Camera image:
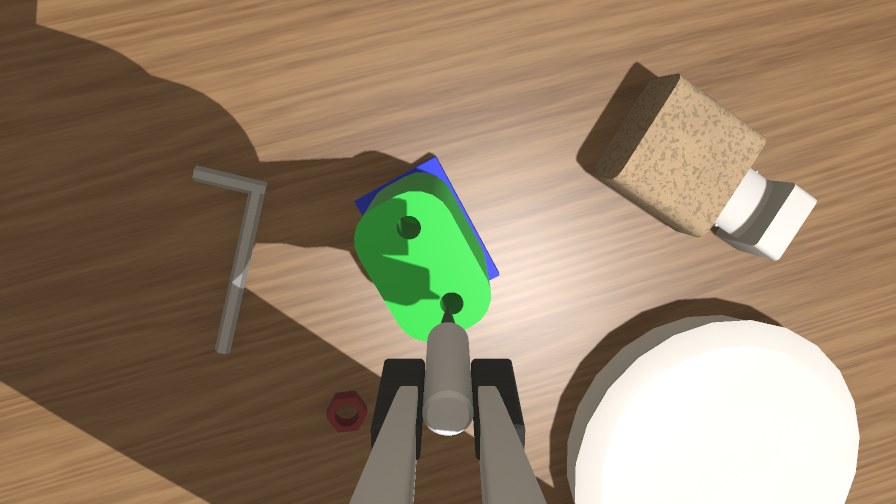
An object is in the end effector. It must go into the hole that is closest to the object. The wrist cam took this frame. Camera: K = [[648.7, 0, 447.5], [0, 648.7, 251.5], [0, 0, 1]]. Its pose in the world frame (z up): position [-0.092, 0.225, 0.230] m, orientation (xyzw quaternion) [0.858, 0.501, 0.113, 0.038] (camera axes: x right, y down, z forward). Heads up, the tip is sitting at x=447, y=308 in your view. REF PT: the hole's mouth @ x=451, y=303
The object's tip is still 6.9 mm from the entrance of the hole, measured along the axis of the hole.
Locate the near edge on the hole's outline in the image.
x=451, y=292
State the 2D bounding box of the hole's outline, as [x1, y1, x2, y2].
[440, 292, 463, 314]
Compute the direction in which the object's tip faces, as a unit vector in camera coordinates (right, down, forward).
[0.00, -0.31, 0.95]
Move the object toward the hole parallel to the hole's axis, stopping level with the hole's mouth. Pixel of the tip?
x=448, y=300
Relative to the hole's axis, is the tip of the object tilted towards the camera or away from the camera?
towards
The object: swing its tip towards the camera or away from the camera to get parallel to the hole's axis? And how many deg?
away, 2.5°
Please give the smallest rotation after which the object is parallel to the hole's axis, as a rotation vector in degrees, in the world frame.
[-1, -2, 0]
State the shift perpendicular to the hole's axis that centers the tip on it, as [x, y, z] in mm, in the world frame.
[1.3, 0.6, 0.1]
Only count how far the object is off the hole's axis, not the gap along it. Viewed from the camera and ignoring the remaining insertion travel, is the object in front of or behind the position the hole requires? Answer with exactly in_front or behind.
in_front
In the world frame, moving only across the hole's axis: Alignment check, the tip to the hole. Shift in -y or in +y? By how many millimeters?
+y, 0.6 mm
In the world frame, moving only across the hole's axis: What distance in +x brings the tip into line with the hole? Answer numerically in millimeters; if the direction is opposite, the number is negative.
+1.3
